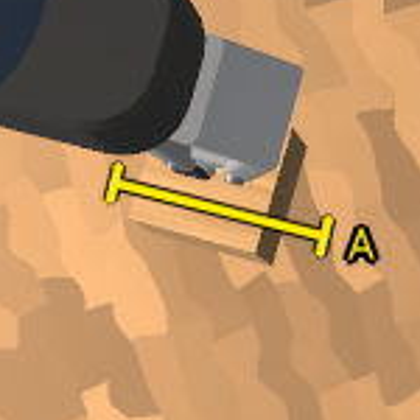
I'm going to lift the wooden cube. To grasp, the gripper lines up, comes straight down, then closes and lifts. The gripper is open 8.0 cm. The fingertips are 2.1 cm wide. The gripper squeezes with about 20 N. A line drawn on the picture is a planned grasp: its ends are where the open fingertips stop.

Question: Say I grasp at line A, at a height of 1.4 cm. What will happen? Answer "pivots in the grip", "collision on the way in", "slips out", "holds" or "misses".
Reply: holds
